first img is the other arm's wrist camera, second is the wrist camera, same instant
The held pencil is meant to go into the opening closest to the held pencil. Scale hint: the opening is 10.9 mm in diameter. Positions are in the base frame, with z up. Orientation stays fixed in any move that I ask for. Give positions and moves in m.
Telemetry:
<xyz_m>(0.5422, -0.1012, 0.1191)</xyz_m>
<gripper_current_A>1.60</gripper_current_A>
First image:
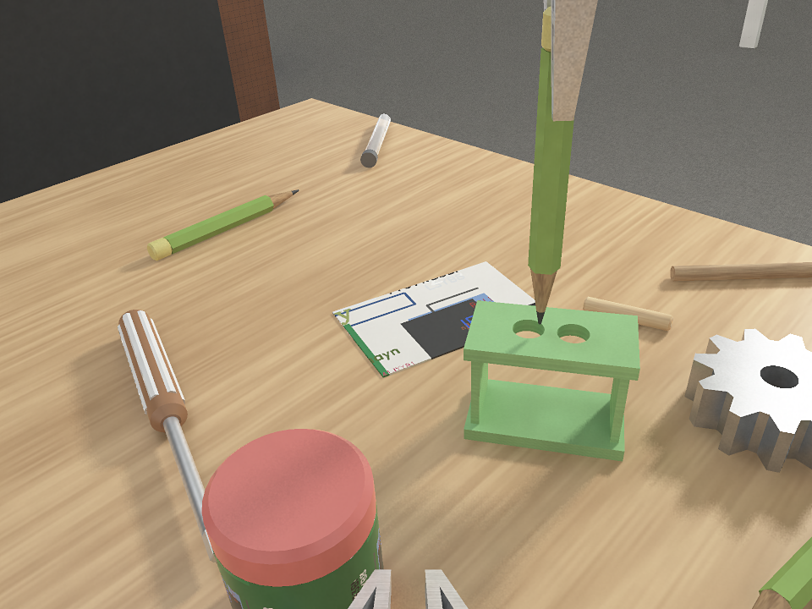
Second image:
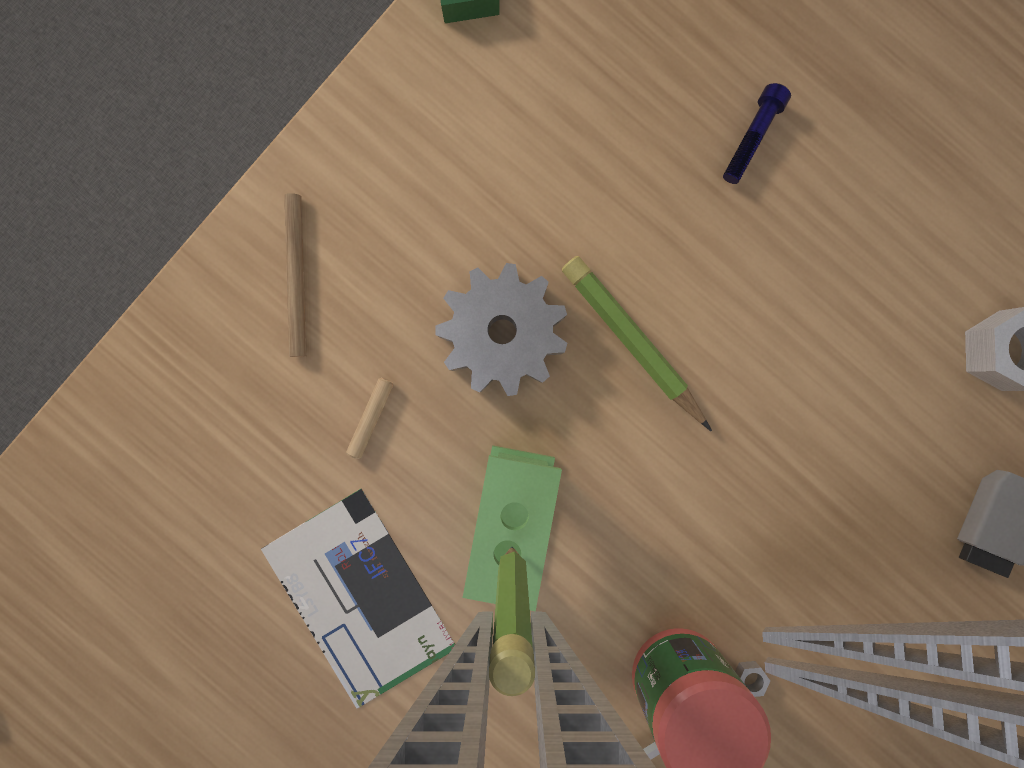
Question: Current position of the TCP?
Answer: (0.5422, -0.1012, 0.1191)
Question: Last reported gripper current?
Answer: 1.60 A
